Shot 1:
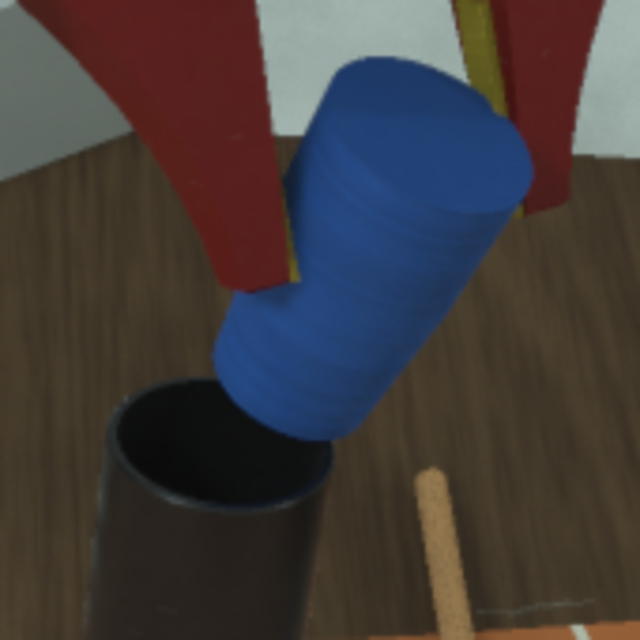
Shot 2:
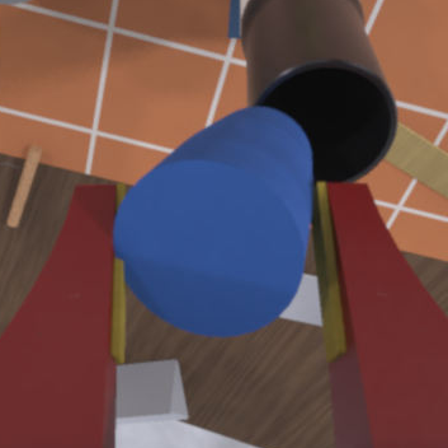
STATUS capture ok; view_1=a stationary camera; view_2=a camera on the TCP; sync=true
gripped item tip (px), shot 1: x=290, y=379
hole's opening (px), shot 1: x=221, y=441
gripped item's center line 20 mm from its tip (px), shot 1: x=351, y=271
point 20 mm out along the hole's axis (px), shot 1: x=239, y=314
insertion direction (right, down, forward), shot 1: [-0.10, 0.73, 0.68]
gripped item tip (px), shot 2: x=257, y=159
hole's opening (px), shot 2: x=321, y=131
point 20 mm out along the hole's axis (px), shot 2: x=332, y=186
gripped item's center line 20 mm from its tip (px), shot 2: x=238, y=194
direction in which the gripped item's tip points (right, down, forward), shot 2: [0.29, -0.41, 0.86]
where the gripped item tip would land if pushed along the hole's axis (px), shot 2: x=257, y=150
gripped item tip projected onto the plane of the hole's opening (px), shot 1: x=286, y=401
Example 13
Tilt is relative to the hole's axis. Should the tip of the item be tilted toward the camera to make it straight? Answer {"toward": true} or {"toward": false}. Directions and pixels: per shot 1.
{"toward": true}
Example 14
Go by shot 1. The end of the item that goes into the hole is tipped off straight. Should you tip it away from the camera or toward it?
toward
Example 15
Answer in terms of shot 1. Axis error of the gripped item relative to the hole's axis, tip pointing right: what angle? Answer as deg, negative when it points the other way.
-17
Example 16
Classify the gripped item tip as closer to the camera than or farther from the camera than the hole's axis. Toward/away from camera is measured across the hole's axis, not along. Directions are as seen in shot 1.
farther
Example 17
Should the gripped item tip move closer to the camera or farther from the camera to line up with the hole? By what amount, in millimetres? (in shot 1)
11.2 mm closer
